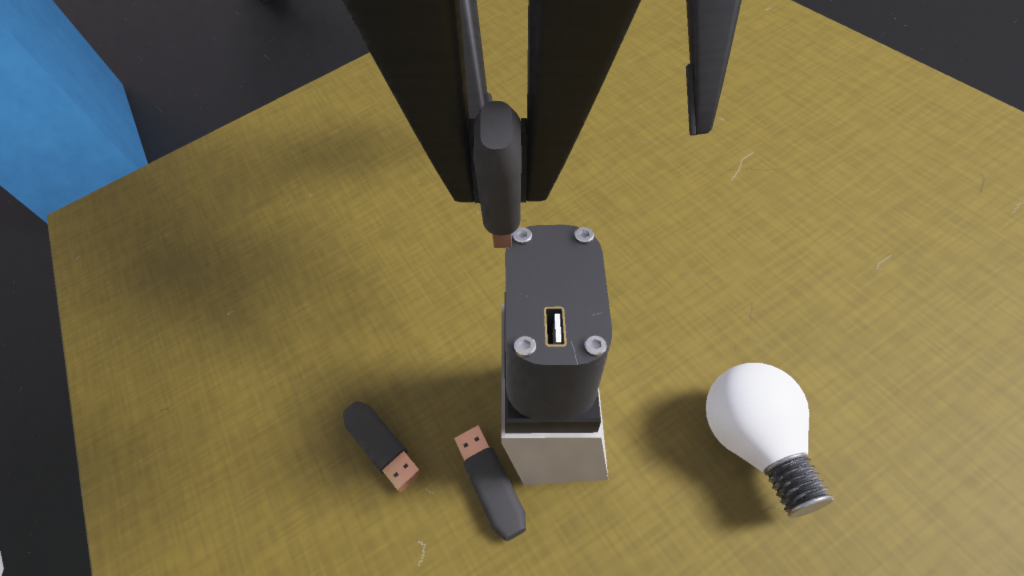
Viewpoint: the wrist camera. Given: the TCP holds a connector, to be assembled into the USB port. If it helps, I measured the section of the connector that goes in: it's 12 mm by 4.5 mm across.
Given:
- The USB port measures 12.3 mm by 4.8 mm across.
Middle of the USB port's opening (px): (555, 326)
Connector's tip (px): (502, 224)
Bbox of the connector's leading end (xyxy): [493, 202, 512, 248]
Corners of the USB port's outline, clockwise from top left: (545, 308), (562, 308), (564, 344), (547, 344)
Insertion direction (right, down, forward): [0.00, 0.58, 0.82]
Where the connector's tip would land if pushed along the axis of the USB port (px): (503, 306)
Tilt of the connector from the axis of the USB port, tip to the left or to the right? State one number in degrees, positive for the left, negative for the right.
1
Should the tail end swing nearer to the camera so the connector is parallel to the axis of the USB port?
No
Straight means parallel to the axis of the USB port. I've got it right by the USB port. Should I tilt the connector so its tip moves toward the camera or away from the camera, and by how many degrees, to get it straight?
Tip toward the camera, 21°
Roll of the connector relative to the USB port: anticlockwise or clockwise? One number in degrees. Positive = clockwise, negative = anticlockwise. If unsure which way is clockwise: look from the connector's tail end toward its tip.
0
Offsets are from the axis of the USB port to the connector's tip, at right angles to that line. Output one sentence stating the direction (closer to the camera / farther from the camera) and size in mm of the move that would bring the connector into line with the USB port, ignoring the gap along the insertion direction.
Move it 5.9 mm closer to the camera.
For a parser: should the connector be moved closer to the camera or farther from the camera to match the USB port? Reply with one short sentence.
It should be moved closer to the camera.
